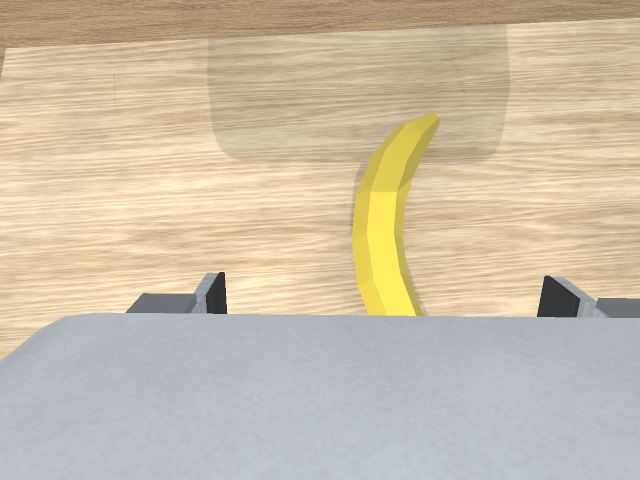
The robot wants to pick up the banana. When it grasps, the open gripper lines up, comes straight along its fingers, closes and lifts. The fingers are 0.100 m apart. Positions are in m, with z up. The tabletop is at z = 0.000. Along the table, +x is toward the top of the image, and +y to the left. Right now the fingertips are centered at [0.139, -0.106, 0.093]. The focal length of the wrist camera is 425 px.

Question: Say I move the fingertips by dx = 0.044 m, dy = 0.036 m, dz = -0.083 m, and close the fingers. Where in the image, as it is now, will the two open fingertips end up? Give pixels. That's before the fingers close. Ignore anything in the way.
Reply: [195, 244] and [381, 246]

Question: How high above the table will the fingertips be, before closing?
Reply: 0.010 m

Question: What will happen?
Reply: A finger hits the banana on the way in.
